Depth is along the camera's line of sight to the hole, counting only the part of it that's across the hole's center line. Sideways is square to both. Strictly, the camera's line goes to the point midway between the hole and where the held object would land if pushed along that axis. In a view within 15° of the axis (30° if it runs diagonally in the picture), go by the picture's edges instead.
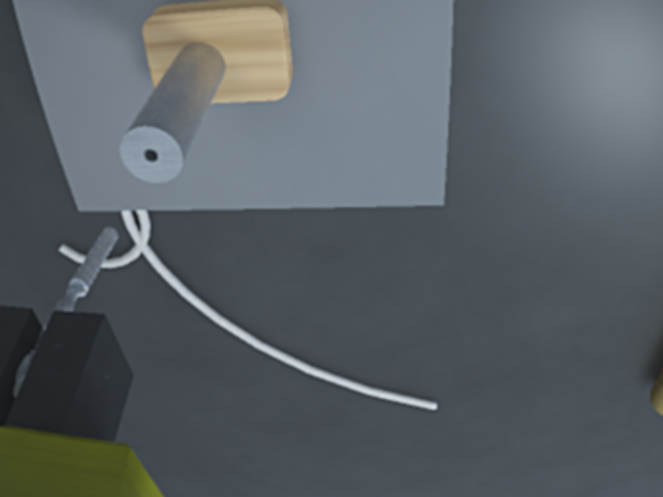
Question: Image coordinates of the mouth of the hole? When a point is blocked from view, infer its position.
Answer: [151, 155]

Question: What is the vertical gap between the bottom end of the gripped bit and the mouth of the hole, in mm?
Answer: 30.6

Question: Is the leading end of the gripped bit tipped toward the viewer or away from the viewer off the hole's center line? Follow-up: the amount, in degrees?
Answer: 19° away

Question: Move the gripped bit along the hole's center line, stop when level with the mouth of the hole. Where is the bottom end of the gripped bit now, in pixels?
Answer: [150, 155]

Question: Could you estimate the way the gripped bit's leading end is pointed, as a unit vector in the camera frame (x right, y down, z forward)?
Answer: [-0.15, -0.32, 0.94]
